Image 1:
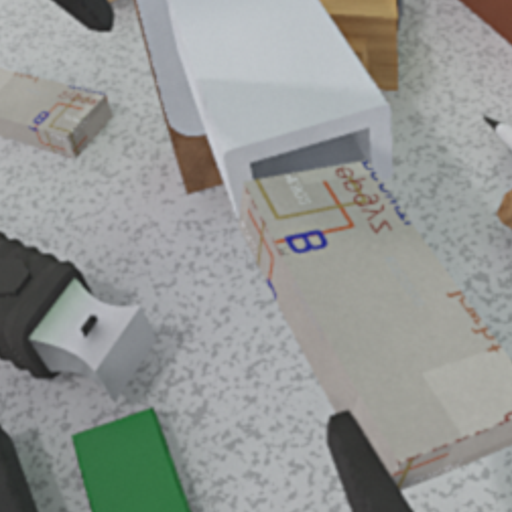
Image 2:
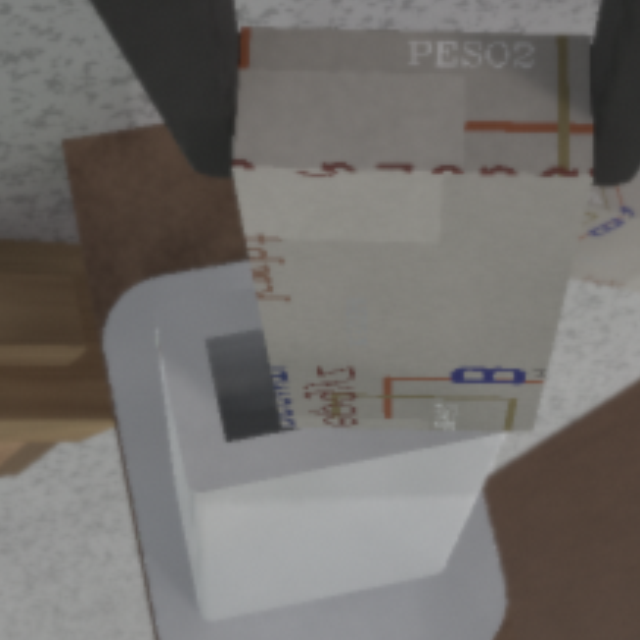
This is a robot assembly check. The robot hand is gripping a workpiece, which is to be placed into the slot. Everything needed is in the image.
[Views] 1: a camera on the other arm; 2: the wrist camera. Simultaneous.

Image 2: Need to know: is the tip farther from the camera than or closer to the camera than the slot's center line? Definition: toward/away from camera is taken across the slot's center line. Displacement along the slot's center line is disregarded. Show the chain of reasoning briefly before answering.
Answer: Image 2: tip at (408, 377), slot at (332, 368)
Image 1: tip at (303, 192), slot at (313, 165)
Let g be the gap along the axis, d the offset away from image 2's camera, and s the offset to the right in image 2
s ≈ 6.4 mm
In image 2 it looks 0.2 mm out along the axis: 0.33 g + 0.94 d - 0.06 s = 0.2
In image 1 it looks 3.0 mm out along the axis: 0.71 g + 0.56 d - 0.43 s = 3.0
Solving: g = 10.5 mm, d = -3.1 mm
Answer: closer
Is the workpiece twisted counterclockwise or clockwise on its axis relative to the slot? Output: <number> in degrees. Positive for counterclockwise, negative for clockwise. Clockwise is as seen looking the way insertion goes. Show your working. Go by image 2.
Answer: Across its tip, its midline runs from (284, 374) to (532, 379)
Matched to the slot, that would run from (286, 403) to (528, 351)
So it's rolled about 14° clockwise
Answer: -14
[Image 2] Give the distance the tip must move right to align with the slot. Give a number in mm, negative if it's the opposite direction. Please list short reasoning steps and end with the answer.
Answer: Tip at (408, 377), slot at (332, 368)
Gap along the axis ≈ 10.4 mm
Pushed straight in, it lands at (398, 415)
Its miss has a component of 73.4 px right
Scale that way ≈ 11.51 px/mm
Offset = 73.4 / 11.51 = 6.4 mm
Answer: -6.4
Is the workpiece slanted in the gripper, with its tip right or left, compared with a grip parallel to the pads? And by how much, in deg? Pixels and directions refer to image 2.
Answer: 0 deg
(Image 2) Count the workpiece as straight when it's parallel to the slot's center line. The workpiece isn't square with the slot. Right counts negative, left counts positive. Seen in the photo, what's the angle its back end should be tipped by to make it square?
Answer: -5°
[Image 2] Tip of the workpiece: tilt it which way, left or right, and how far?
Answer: 5° to the left
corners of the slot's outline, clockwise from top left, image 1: (249, 162), (369, 127), (371, 168), (257, 203)
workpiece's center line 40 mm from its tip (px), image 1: (433, 402)
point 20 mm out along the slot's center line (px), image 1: (356, 250)
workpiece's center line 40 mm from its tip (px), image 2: (413, 159)
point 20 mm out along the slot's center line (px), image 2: (345, 283)
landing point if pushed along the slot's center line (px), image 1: (282, 150)
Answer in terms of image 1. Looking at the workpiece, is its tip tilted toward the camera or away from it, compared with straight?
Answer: toward
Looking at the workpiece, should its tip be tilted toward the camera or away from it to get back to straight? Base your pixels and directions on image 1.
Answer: away
